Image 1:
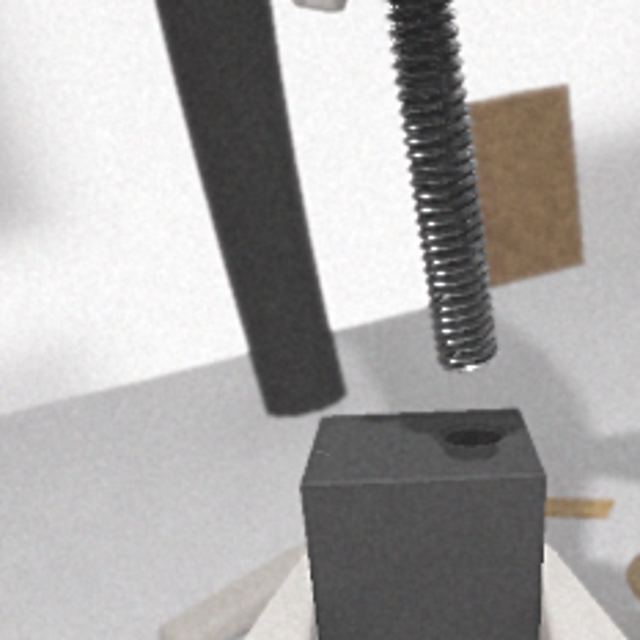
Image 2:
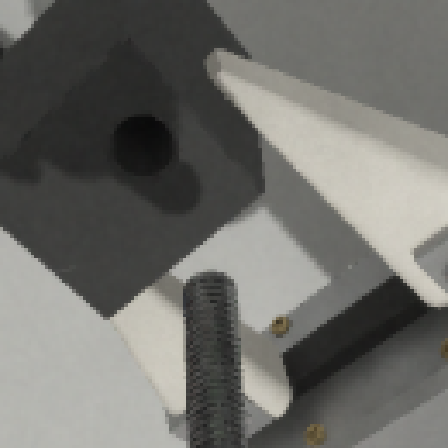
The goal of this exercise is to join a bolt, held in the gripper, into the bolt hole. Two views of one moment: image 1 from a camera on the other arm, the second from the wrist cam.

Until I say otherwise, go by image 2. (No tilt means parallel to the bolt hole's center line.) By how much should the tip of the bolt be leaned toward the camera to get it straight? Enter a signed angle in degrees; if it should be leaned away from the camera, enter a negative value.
-12°
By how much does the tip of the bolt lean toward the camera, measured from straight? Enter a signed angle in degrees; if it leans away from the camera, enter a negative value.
12°
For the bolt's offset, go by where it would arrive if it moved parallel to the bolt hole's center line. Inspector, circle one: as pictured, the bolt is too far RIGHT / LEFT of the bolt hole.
Right
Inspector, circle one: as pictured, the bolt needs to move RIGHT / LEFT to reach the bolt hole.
Left
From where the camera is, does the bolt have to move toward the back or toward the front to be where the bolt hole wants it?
front
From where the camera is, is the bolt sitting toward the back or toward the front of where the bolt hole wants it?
back
